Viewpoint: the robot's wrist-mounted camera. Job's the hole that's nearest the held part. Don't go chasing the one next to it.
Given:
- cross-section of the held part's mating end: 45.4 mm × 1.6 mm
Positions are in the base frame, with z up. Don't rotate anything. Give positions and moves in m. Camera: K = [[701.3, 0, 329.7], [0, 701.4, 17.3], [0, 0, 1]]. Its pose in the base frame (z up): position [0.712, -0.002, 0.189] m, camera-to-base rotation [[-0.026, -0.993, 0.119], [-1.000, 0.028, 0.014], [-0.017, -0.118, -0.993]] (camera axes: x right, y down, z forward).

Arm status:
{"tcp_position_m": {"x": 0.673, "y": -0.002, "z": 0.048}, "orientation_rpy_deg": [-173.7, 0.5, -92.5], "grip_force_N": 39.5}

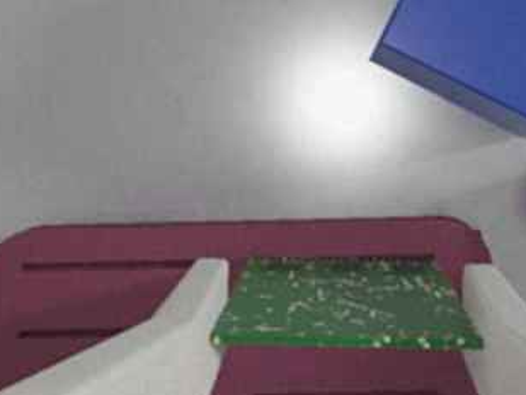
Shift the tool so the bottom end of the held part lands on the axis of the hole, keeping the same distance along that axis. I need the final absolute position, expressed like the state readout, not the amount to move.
{"x": 0.673, "y": -0.002, "z": 0.048}
